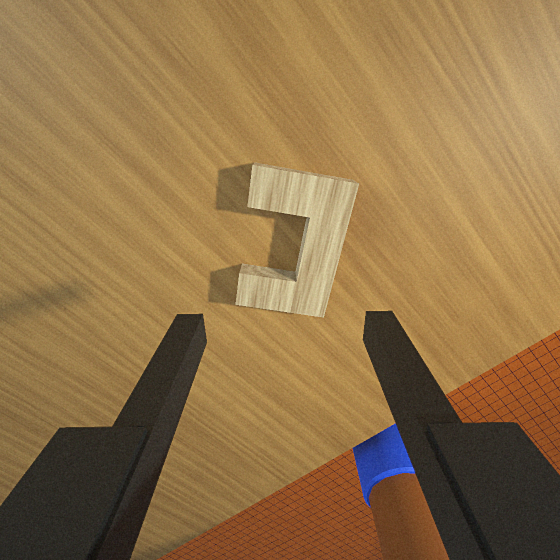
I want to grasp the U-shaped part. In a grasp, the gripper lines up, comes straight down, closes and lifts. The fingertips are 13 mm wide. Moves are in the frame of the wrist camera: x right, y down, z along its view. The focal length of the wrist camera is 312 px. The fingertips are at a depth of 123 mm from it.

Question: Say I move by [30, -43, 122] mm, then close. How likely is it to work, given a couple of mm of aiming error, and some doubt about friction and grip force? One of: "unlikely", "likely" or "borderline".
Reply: likely
